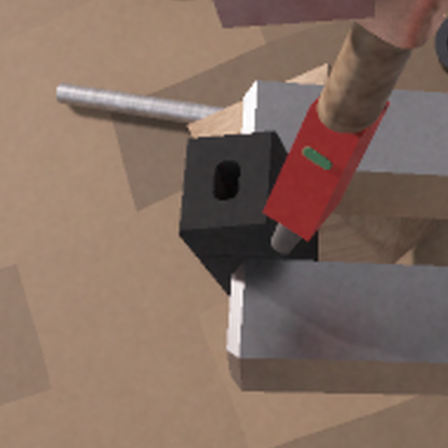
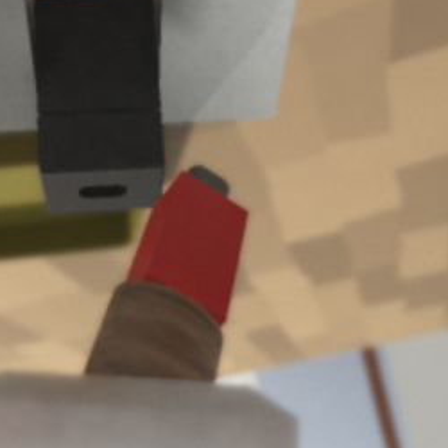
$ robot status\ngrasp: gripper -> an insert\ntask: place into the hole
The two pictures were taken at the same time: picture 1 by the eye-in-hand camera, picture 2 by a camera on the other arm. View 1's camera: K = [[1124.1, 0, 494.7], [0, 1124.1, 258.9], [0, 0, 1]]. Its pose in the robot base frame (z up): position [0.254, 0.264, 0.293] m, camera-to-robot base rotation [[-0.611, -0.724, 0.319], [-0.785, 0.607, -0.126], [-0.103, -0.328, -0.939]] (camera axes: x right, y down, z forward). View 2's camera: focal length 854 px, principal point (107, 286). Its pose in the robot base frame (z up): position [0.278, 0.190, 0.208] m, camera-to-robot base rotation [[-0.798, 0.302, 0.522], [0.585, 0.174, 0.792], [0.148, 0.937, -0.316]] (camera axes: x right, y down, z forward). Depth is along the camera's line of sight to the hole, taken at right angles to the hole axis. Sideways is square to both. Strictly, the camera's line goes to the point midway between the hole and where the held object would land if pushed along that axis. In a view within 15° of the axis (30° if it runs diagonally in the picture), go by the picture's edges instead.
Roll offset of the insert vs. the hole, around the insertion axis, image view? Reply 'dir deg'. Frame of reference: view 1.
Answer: cw 27
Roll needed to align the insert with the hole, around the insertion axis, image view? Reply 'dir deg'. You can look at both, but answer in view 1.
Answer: ccw 27
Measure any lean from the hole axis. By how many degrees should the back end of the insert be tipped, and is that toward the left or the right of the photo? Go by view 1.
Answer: 36°, toward the left.
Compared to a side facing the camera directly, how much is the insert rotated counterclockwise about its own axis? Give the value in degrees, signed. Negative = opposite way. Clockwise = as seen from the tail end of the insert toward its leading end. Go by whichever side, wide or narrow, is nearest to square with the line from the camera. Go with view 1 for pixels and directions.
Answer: -10
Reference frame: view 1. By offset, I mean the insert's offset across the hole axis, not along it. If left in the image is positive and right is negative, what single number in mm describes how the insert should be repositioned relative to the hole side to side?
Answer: +2.0 mm
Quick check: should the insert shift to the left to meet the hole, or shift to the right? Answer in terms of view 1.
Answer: It should shift to the left.
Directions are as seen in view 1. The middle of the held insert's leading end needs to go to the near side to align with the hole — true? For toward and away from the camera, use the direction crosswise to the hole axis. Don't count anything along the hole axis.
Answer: no
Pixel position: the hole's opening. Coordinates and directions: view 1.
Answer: (226, 180)
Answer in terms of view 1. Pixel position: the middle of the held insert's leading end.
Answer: (285, 240)
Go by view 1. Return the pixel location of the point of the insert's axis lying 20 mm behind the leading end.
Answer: (342, 122)
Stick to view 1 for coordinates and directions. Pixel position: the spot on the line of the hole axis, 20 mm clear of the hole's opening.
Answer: (168, 92)
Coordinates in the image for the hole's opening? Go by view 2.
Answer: (103, 191)
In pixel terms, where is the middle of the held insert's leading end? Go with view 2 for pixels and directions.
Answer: (208, 180)
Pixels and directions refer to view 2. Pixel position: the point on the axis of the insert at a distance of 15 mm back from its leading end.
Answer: (183, 265)
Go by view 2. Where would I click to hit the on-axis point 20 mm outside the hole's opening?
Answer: (111, 359)
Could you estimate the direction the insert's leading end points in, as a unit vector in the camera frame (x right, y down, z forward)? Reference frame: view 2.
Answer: [0.24, -0.61, 0.75]
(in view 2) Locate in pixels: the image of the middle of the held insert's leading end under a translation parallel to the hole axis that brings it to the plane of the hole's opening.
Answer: (205, 150)
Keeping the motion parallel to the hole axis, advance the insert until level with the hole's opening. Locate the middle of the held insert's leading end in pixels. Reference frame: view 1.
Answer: (293, 253)
